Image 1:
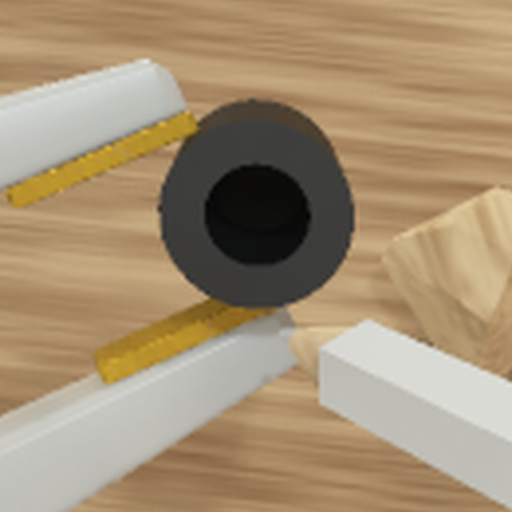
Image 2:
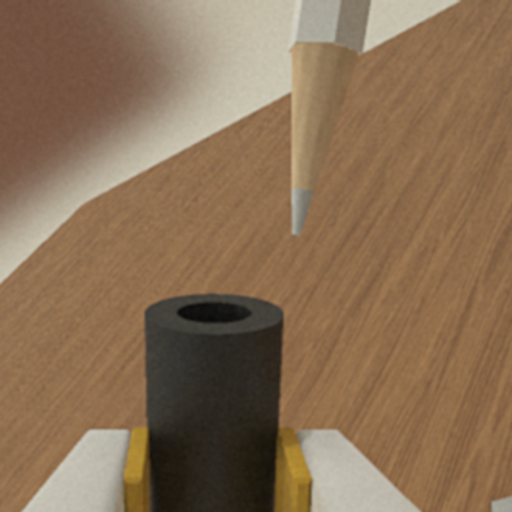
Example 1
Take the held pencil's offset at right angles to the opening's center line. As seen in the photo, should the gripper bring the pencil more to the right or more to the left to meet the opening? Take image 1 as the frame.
It should bring it more to the left.
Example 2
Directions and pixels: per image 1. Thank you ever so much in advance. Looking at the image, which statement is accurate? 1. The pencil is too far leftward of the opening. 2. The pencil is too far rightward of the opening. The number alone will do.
2
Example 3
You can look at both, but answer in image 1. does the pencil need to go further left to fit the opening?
yes
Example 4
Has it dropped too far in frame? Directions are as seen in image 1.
Yes
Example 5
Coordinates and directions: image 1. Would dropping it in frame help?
No
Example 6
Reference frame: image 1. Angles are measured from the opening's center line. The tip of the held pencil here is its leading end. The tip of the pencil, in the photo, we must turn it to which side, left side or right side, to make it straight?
right
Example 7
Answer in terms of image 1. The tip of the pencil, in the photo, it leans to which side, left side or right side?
left
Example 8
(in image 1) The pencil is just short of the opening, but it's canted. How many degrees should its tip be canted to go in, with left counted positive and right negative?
-17.2°
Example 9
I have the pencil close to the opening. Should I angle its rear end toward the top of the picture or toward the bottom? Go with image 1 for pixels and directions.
Top
